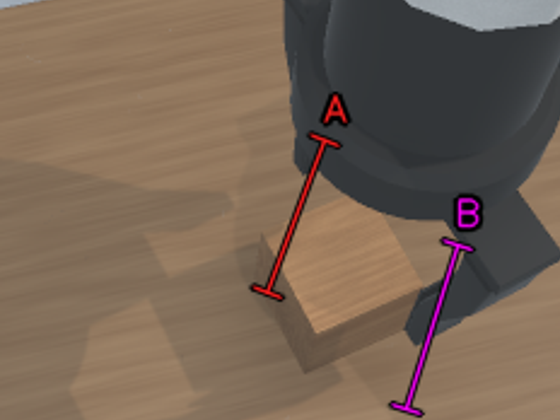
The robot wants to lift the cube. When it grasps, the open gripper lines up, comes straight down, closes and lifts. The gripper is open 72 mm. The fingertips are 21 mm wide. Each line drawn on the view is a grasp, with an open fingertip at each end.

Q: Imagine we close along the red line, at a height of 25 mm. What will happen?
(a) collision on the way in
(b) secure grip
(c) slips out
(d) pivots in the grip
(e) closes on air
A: a
